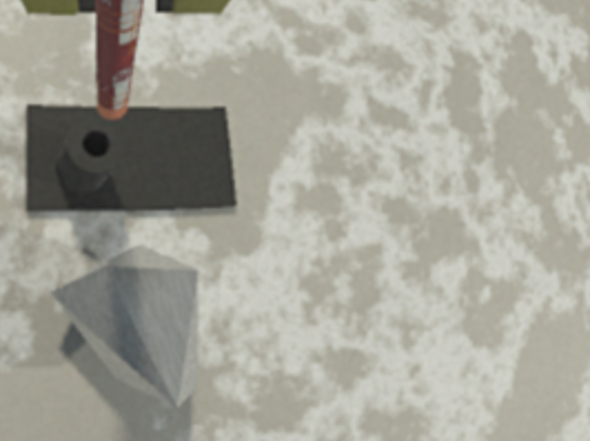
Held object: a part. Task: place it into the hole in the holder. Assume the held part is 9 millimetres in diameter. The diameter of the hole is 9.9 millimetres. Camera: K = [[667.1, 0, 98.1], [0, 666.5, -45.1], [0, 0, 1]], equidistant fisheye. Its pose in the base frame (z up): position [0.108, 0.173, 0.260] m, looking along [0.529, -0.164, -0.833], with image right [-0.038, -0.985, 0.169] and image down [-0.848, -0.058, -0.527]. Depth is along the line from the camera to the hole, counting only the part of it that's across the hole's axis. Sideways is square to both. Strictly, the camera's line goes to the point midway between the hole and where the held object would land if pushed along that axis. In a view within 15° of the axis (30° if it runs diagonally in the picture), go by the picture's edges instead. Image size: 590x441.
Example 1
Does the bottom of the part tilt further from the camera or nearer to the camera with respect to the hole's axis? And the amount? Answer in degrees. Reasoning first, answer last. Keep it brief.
Bottom at (111, 105)
50 mm back along its center line: (116, 45)
If it were straight, that would be at (154, 30)
The difference has a component of 30.3 px nearer to the camera
At about 4.03 px/mm, that's 30.3 / 4.03 = 7.5 mm
Its rear end leans asin(7.5 / 50) = 9° that way, so its bottom points further from the camera
Answer: 9° further
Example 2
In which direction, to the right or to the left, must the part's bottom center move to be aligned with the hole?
right
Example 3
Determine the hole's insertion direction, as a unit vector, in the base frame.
[0.00, 0.00, -1.00]
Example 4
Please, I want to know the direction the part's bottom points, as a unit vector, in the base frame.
[0.07, -0.17, -0.98]
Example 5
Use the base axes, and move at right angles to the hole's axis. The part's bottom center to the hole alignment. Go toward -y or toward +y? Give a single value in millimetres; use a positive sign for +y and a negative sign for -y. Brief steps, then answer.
Move to the right ≈ 2.0 mm, along [-0.52, -0.85, 0.00]
Move further from the camera ≈ 1.8 mm, along [0.85, -0.52, 0.00]
y: 2.0 × -0.85 + 1.8 × -0.52 = -2.6 mm
Answer: -2.6
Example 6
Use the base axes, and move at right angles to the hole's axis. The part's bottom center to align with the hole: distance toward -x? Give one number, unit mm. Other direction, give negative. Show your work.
Move to the right ≈ 2.0 mm, along [-0.52, -0.85, 0.00]
Move further from the camera ≈ 1.8 mm, along [0.85, -0.52, 0.00]
x: 2.0 × -0.52 + 1.8 × 0.85 = 0.5 mm
Answer: -0.5
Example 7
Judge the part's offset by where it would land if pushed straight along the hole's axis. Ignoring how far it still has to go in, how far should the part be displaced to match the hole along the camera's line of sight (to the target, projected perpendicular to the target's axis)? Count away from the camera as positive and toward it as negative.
+1.8 mm
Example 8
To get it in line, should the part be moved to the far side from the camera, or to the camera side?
To the far side from the camera, 1.8 mm.
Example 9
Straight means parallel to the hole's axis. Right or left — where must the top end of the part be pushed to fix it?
It must be pushed to the right.
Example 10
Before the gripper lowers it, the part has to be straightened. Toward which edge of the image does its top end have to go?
Right
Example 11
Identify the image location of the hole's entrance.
(96, 143)
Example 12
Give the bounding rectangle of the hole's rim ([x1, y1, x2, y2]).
[82, 130, 110, 157]
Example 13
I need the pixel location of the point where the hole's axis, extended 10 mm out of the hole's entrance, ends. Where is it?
(101, 135)
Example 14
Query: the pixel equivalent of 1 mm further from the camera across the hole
2.7
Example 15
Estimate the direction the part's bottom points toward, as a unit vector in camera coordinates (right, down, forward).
[0.00, 0.47, 0.88]
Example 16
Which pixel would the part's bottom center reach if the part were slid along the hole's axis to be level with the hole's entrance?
(88, 145)
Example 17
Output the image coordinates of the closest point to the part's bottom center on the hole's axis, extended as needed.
(120, 103)
